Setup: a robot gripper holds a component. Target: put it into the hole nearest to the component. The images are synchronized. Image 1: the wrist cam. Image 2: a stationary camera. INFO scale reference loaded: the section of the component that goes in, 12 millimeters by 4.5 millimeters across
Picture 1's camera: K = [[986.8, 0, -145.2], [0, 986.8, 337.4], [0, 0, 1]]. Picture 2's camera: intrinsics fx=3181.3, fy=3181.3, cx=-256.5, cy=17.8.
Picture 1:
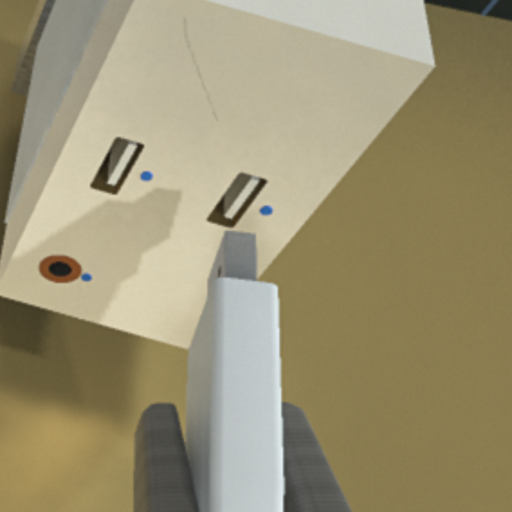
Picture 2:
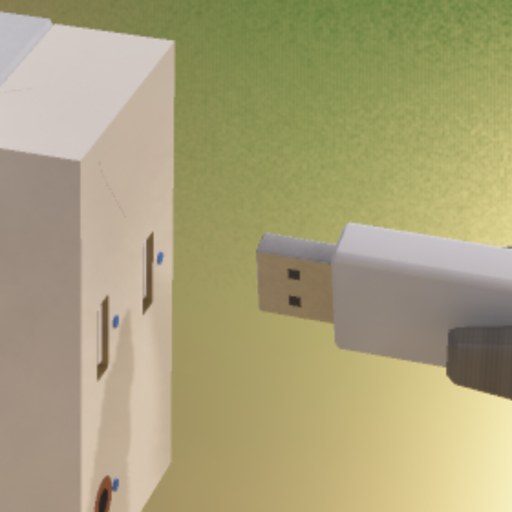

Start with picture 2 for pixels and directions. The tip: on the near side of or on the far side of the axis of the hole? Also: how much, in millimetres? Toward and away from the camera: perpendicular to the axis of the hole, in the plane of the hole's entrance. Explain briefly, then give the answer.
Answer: Picture 2: tip at (261,271), hole at (147,273)
Picture 1: tip at (230,257), hole at (236,201)
Let g be the gap along the axis, d the offset away from picture 2's camera, and s the offset downward in picture 2
s ≈ -3.2 mm
In picture 2 it looks 16.5 mm out along the axis: 0.96 g + 0.27 d = 16.5
In picture 1 it looks -0.7 mm across the axis (right is positive): 0.55 d - 0.83 s = -0.7
Solving: g = 18.9 mm, d = -6.1 mm
Answer: 6.1 mm to the near side
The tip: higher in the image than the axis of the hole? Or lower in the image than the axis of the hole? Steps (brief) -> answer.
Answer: Tip at (261,271), hole at (147,273)
Gap along the axis ≈ 18.8 mm
Pushed straight in, it lands at (140,251)
Its miss has a component of 20.8 px toward the top of the picture
Scale that way ≈ 6.58 px/mm
Offset = 20.8 / 6.58 = 3.2 mm
Answer: higher
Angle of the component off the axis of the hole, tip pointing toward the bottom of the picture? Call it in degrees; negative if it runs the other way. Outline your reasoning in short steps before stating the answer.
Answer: Tip at (261,271)
30 mm back along its center line: (461,306)
If it were straight, that would be at (461,306)
The difference has a component of 0.0 px toward the top of the picture
At about 6.89 px/mm, that's 0.0 / 6.89 = 0.0 mm
Its tail end leans asin(0.0 / 30) = 0° that way
Answer: 0
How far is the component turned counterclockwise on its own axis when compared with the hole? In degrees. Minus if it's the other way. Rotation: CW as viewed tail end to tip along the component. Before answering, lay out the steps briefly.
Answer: Across its tip, its midline runs from (259,241) to (263,301)
Matched to the hole, that would run from (262,236) to (260,307)
So it's rolled about 13° counterclockwise
Answer: 13
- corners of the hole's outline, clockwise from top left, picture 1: (239,171), (269,180), (232,228), (204,221)
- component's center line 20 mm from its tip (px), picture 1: (230,362)
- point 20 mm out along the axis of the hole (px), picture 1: (235,291)
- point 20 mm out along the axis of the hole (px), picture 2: (275,295)
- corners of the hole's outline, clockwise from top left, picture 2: (153,230), (152,301), (142,317), (142,244)
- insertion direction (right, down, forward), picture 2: [-0.91, -0.13, 0.40]
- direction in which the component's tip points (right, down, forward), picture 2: [-0.91, -0.13, 0.40]
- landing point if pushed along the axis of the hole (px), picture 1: (231,171)
